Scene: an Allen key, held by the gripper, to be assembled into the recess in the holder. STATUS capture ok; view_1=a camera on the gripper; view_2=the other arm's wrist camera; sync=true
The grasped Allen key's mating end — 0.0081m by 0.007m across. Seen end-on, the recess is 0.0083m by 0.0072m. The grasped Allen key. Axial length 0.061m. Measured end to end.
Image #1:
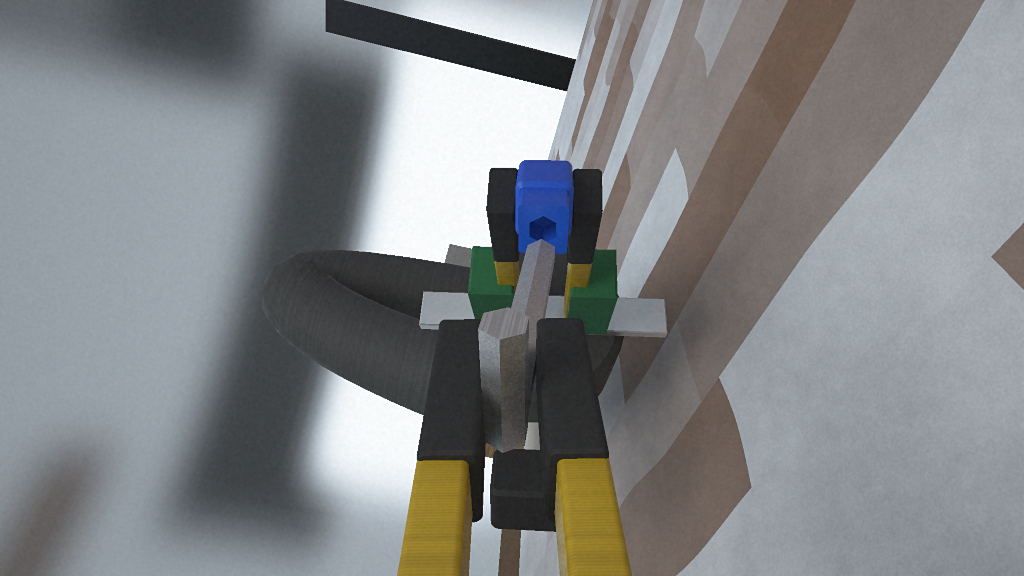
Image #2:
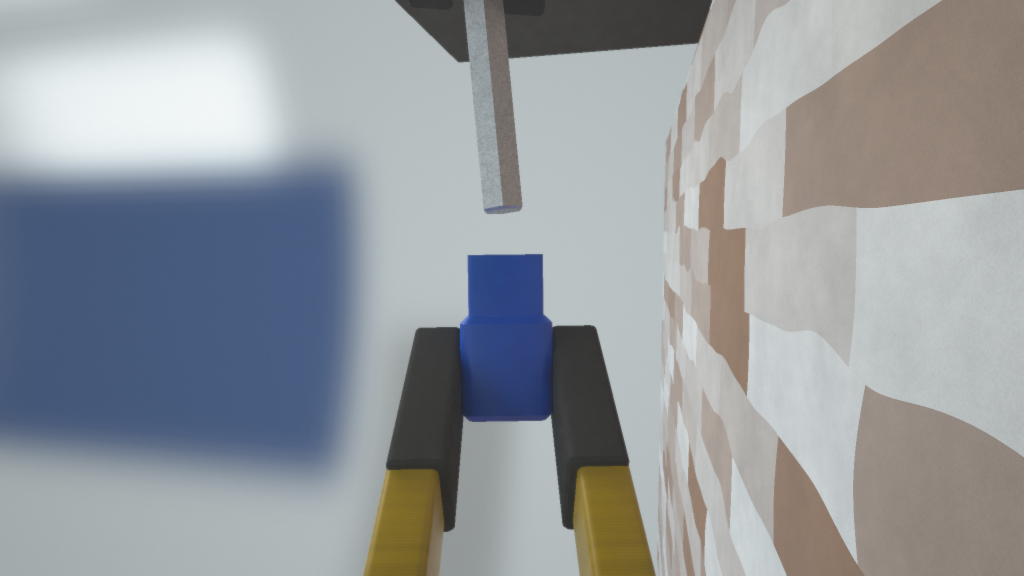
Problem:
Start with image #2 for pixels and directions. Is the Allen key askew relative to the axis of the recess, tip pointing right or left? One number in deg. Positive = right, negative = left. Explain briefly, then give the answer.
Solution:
Tip at (503, 211)
30 mm back along its center line: (487, 46)
If it were straight, that would be at (501, 45)
The difference has a component of 13.7 px left
At about 5.52 px/mm, that's 13.7 / 5.52 = 2.5 mm
Its back end leans asin(2.5 / 30) = 5° that way, so its tip points right
Answer: 5
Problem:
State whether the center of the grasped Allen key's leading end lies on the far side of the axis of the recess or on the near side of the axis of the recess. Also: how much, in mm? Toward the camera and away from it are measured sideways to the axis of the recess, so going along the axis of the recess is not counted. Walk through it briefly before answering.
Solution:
Image #2: tip at (503, 211), recess at (505, 255)
Image #1: tip at (541, 252), recess at (543, 230)
Let g be the gap along the axis, d the offset away from image #2's camera, and s the offset to the right in image #2
s ≈ -0.2 mm
In image #2 it looks 8.1 mm out along the axis: 1.0 g - 0.04 d = 8.1
In image #1 it looks 5.6 mm out along the axis: 0.47 g - 0.88 d - 0.01 s = 5.6
Solving: g = 8.0 mm, d = -2.1 mm
Answer: Near side, 2.1 mm
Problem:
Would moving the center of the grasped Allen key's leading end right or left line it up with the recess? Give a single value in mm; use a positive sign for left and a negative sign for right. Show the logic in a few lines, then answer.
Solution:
Tip at (503, 211), recess at (505, 255)
Gap along the axis ≈ 8.0 mm
Pushed straight in, it lands at (503, 255)
Its miss has a component of 1.3 px left
Scale that way ≈ 5.42 px/mm
Offset = 1.3 / 5.42 = 0.2 mm
Answer: -0.2
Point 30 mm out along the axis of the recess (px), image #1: (540, 294)
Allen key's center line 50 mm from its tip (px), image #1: (512, 388)
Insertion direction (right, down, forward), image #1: [0.07, -0.56, 0.82]
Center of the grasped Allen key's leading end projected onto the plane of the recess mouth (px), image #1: (542, 236)
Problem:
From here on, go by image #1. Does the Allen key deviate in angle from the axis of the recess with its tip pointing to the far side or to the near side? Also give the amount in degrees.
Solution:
Far side, 1 deg
